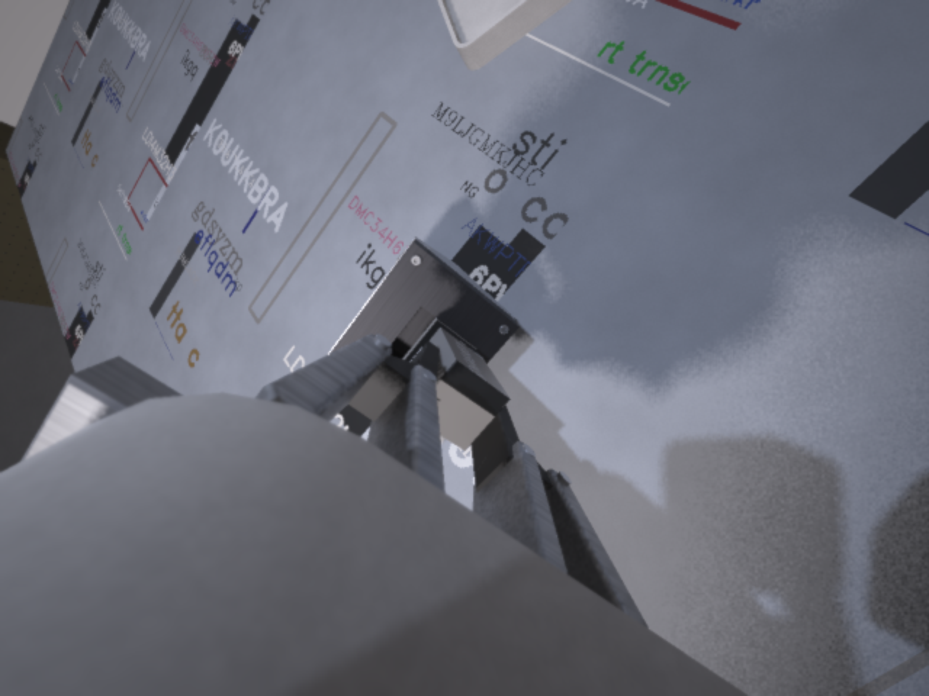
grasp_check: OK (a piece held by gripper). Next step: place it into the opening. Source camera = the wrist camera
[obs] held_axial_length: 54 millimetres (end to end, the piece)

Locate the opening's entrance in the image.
(427, 349)

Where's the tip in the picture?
(439, 353)

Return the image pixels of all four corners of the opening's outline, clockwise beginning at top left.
(421, 306), (471, 344), (433, 389), (382, 355)

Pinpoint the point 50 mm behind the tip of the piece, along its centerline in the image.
(458, 402)

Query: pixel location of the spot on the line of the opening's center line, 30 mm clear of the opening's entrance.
(427, 376)

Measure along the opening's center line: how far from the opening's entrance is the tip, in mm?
4 mm

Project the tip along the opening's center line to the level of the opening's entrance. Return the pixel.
(439, 350)

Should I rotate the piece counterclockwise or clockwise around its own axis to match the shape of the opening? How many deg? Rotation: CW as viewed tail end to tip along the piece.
counterclockwise, 1 deg

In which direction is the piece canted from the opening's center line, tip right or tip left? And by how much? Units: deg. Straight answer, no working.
left, 6 deg

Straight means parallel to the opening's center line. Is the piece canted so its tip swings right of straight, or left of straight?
Left

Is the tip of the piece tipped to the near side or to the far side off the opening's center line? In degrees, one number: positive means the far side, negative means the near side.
+1
